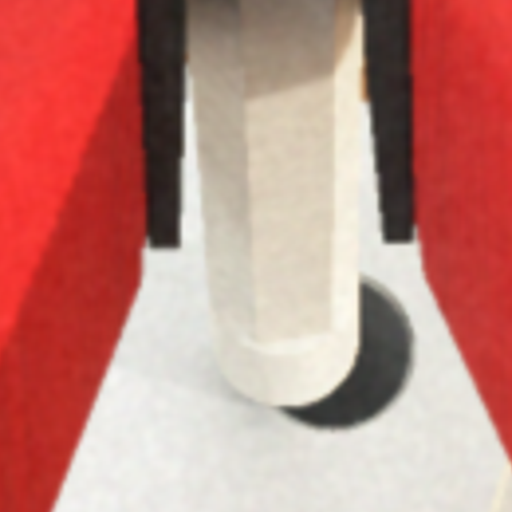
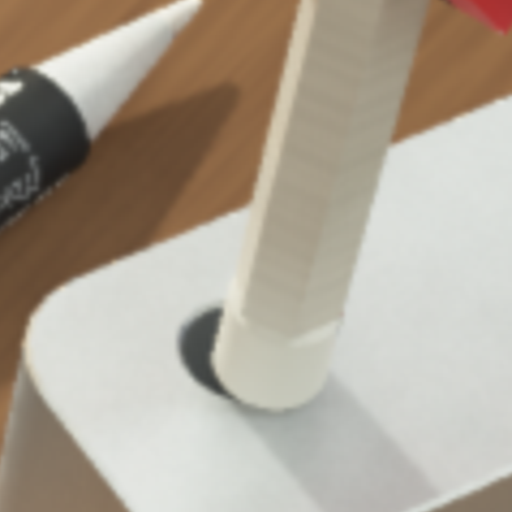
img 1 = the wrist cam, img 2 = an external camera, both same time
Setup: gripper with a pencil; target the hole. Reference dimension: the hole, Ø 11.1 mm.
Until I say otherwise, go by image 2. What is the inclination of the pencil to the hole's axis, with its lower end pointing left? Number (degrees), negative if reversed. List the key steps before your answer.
Lower end at (268, 370)
30 mm back along its center line: (324, 155)
If it were straight, that would be at (329, 149)
The difference has a component of 3.9 px left
At about 11.9 px/mm, that's 3.9 / 11.9 = 0.3 mm
Its top leans asin(0.3 / 30) = 1° that way, so its lower end points right
So: -1
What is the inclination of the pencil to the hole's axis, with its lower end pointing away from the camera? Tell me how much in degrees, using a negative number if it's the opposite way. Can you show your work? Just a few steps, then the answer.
Lower end at (268, 370)
30 mm back along its center line: (324, 155)
If it were straight, that would be at (329, 149)
The difference has a component of 6.6 px closer to the camera
At about 8.72 px/mm, that's 6.6 / 8.72 = 0.8 mm
Its top leans asin(0.8 / 30) = 2° that way, so its lower end points farther from the camera
So: 2
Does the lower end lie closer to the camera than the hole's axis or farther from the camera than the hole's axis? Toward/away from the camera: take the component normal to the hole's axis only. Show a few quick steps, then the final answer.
Image 2: lower end at (268, 370), hole at (242, 349)
Image 1: lower end at (284, 340), hole at (331, 348)
Let g be the gap along the axis, d the offset away from image 2's camera, and s the offset to the right in image 2
s ≈ 2.8 mm
In image 2 it looks -1.2 mm out along the axis: 0.65 g + 0.76 d = -1.2
In image 1 it looks 0.5 mm out along the axis: 0.35 g - 0.85 d - 0.4 s = 0.5
Solving: g = 0.3 mm, d = -1.8 mm
So: Closer
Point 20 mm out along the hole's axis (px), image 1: (331, 237)
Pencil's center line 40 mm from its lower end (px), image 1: (276, 80)
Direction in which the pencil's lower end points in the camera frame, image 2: [0.01, 0.57, 0.82]
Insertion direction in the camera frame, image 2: [-0.01, 0.58, 0.81]
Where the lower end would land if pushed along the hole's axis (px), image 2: (267, 372)
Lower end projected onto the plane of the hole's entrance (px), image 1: (285, 341)
